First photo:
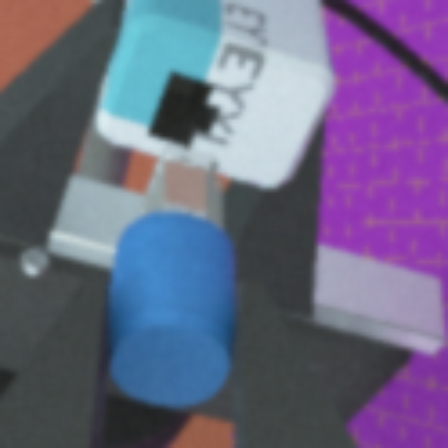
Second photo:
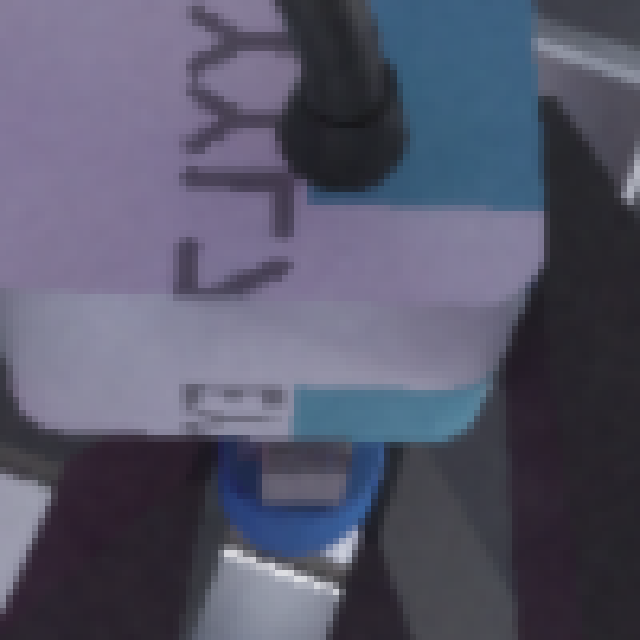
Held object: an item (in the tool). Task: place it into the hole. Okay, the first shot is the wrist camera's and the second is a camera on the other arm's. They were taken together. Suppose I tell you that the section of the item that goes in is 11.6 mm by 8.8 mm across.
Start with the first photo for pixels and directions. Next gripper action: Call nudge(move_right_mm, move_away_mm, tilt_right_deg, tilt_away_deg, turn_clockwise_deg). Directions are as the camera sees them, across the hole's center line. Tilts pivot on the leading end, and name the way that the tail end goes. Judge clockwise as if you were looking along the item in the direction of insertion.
nudge(0.1, 0.1, 0, 0, 0)
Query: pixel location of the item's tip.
[176, 181]
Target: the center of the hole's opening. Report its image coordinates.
[180, 110]
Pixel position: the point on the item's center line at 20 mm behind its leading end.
[172, 281]
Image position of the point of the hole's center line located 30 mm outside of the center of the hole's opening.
[174, 240]
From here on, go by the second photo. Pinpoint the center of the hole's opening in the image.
[319, 304]
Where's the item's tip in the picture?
[310, 381]
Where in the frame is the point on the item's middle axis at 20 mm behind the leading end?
[299, 450]
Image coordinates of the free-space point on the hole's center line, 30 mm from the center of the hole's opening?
[303, 426]
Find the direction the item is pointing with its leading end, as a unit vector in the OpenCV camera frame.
[0.03, -0.49, -0.87]
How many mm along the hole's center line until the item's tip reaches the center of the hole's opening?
17.7 mm
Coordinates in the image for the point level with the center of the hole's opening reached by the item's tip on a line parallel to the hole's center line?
[320, 303]
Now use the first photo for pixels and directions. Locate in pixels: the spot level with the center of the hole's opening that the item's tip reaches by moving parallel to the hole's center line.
[179, 110]
